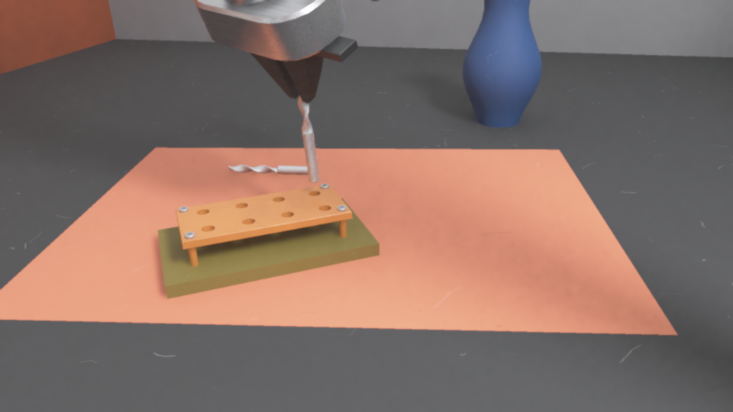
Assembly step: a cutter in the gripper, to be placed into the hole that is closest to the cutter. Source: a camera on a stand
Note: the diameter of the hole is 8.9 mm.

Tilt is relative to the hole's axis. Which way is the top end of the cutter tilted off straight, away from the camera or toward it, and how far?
Away from the camera, 5 degrees

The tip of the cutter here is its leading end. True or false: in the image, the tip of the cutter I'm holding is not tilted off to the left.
True
